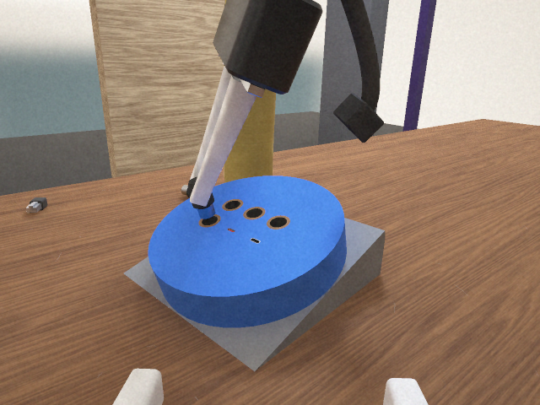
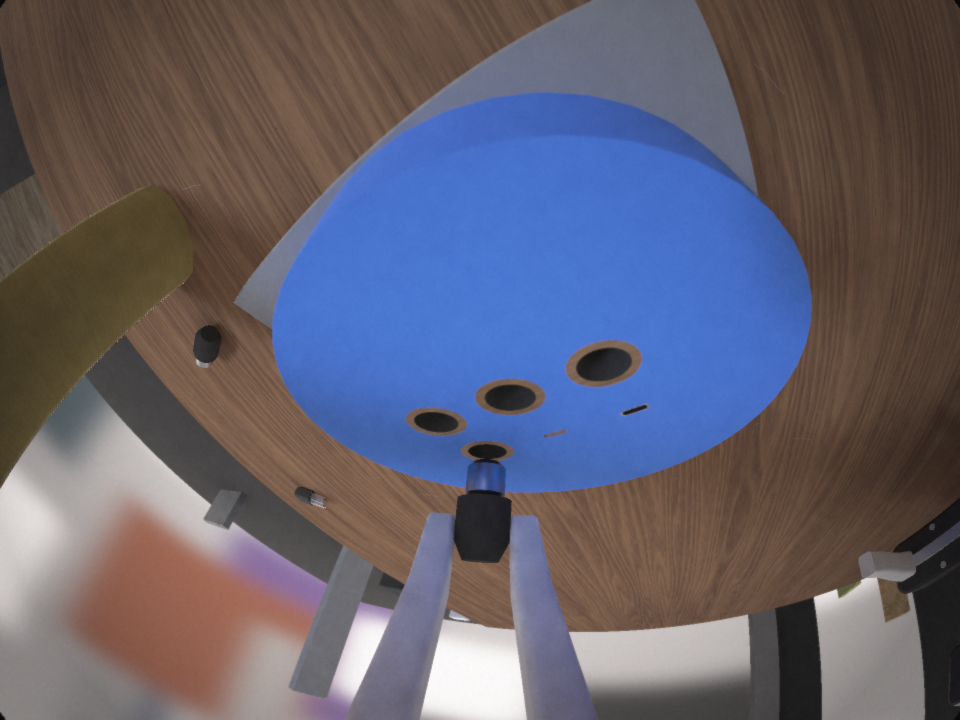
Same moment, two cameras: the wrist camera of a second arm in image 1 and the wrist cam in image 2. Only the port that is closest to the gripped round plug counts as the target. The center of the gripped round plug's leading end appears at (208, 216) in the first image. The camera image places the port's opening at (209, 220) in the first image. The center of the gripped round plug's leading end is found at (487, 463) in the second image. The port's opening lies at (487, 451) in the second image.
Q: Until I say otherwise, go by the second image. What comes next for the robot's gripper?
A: Swing the gripped round plug's tail end 2° right, pivoting on its tip. Then slide it straight in.
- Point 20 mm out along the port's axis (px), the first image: (203, 201)
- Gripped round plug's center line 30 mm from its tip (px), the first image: (198, 186)
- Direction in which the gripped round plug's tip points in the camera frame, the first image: [0.20, 0.84, 0.50]
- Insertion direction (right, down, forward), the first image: [0.16, 0.84, 0.52]
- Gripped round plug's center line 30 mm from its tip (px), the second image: (481, 544)
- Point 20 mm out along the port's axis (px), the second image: (485, 504)
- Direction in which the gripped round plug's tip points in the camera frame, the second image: [0.07, -0.82, 0.57]
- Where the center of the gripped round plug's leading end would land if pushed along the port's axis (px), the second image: (487, 452)
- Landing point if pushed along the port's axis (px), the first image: (209, 220)
